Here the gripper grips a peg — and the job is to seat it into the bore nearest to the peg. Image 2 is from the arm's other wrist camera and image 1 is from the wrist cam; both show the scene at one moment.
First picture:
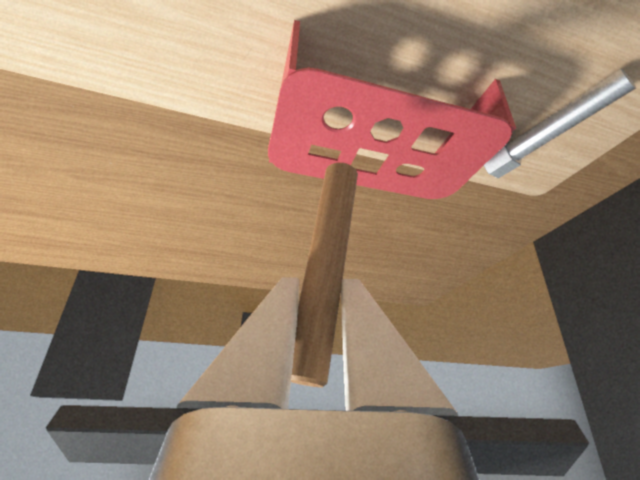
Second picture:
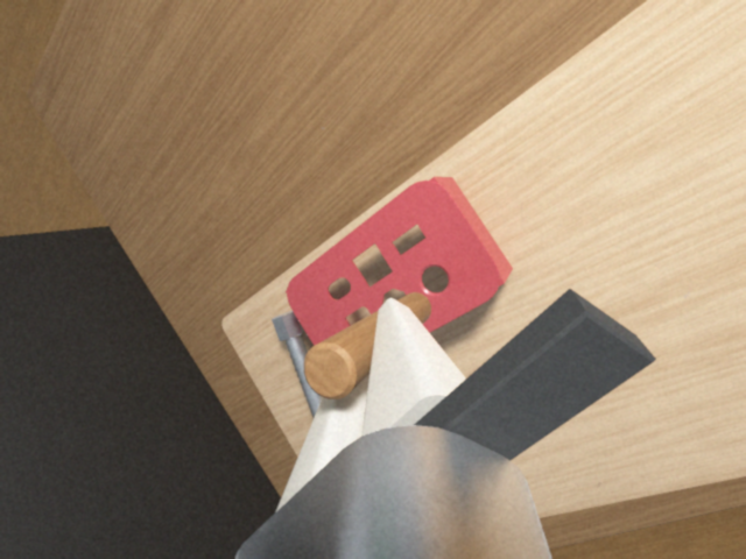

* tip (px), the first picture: [342, 171]
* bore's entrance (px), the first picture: [338, 119]
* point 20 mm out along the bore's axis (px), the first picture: [338, 150]
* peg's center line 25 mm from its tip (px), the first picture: [333, 220]
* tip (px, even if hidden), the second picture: [416, 308]
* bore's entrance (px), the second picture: [434, 280]
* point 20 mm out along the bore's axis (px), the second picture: [422, 289]
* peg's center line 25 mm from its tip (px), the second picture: [400, 319]
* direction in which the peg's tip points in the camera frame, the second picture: [0.34, -0.11, 0.93]
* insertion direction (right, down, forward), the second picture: [0.42, -0.22, 0.88]
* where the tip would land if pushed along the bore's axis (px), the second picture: [439, 288]
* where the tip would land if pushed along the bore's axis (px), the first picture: [341, 112]

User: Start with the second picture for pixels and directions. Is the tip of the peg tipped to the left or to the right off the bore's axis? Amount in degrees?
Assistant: 5° left

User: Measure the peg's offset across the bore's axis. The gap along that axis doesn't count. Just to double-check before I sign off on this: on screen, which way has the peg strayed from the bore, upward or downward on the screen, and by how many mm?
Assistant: Downward, 3.9 mm

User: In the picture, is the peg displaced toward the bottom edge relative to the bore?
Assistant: Yes

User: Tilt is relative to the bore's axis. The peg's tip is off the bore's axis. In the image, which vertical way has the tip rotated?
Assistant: Down

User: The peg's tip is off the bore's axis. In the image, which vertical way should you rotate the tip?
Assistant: Up

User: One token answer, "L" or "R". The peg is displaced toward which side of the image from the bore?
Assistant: R

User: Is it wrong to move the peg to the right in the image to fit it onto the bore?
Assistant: Yes
